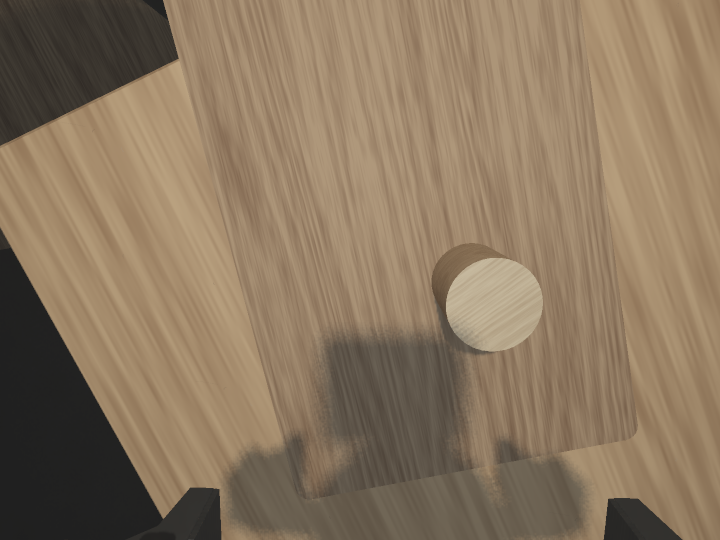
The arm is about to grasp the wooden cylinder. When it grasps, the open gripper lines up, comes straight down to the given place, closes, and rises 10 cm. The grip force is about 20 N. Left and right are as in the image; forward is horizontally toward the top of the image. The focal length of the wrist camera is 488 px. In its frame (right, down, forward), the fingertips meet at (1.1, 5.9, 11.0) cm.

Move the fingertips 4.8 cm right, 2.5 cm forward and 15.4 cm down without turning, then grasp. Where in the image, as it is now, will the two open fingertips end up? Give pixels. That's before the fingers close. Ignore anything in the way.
(398, 282) and (563, 285)

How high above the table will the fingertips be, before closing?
3.4 cm

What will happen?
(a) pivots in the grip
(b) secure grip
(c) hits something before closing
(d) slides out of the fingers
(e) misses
b

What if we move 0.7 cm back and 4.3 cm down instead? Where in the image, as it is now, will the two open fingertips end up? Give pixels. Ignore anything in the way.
(263, 452) and (537, 459)

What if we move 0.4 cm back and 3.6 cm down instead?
(258, 455) and (545, 462)
